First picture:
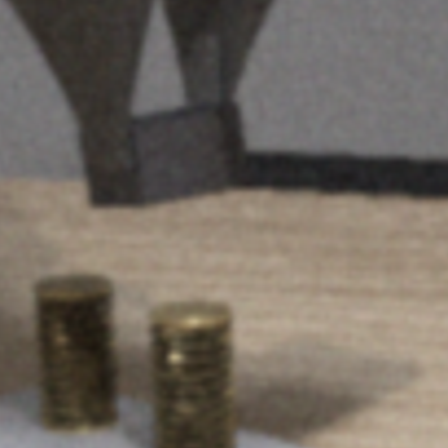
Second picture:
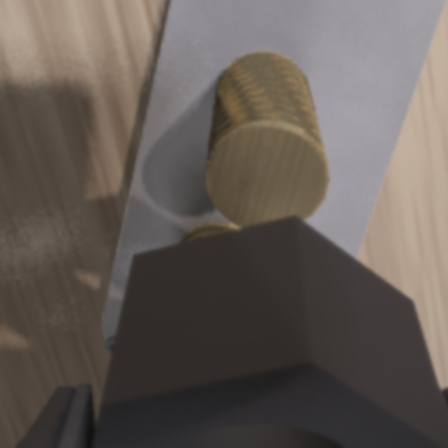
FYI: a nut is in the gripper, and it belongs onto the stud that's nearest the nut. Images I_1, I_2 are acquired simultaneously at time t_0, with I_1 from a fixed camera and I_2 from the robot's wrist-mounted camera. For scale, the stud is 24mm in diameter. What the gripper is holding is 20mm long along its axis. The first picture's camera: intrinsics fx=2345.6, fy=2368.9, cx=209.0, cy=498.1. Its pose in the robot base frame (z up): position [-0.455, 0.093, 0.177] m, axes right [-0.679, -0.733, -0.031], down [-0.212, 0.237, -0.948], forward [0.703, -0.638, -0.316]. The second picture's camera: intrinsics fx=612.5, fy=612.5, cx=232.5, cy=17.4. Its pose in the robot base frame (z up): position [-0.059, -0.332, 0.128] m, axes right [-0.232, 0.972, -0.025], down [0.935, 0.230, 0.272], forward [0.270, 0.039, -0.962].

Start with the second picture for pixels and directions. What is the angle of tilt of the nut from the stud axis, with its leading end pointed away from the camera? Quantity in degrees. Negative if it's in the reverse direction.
-8.6
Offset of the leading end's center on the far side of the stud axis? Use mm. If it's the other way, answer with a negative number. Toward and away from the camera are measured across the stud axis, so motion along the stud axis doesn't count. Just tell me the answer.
6
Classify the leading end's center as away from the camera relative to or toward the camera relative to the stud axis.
away
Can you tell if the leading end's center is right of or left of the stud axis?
left
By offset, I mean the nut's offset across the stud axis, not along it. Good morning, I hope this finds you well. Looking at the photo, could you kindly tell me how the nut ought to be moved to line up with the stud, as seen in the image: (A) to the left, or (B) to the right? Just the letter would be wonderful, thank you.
B
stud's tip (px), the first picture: [190, 309]
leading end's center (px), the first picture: [171, 194]
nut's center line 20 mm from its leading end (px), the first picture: [159, 118]
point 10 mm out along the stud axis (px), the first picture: [189, 272]
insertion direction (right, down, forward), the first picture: [0.03, 0.95, 0.32]
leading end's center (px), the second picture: [257, 332]
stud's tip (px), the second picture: [267, 180]
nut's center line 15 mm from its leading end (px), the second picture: [259, 443]
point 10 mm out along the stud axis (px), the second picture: [269, 211]
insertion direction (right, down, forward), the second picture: [0.03, -0.27, 0.96]
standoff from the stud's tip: 30 mm
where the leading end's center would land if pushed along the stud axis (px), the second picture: [255, 210]
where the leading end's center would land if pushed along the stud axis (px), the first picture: [175, 305]
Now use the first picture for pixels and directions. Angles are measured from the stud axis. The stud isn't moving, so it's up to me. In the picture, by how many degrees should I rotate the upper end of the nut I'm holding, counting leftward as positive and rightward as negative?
-7.2°
